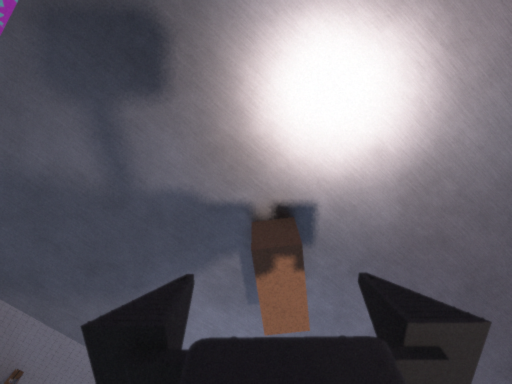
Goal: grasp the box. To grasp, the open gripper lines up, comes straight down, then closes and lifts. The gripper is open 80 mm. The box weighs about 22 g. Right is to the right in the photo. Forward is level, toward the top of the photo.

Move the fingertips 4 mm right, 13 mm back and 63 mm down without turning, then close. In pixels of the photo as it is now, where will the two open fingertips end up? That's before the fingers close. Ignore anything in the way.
[217, 238] and [332, 237]

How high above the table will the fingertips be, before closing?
18 mm

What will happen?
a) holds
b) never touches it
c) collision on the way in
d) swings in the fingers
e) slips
a
